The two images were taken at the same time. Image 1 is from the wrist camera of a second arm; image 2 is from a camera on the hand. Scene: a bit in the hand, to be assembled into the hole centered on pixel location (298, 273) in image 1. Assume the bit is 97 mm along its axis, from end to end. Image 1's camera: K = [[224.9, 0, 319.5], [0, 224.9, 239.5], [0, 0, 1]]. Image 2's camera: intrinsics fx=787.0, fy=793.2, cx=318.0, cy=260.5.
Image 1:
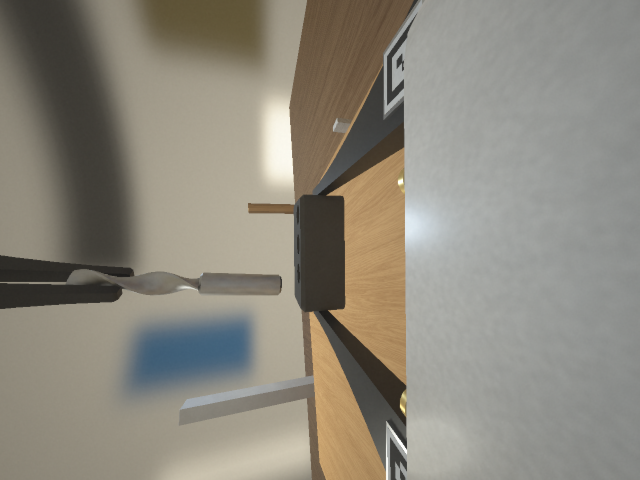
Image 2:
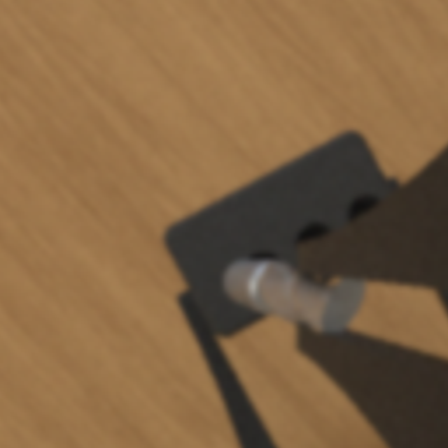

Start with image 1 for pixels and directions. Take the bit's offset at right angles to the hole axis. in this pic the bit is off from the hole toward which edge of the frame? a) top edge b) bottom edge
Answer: b
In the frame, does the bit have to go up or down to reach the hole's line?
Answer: It has to go up in the frame.
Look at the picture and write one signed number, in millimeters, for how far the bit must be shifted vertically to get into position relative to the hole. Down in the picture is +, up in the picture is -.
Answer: -6.4 mm
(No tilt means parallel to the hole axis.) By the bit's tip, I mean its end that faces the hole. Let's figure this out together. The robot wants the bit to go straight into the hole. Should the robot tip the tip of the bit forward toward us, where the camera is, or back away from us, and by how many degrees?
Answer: Forward toward us, 8 degrees.
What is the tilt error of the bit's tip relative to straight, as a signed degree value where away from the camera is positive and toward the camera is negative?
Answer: +8°
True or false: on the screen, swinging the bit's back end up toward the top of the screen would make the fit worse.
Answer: True
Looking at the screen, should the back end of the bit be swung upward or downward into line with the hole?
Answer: downward
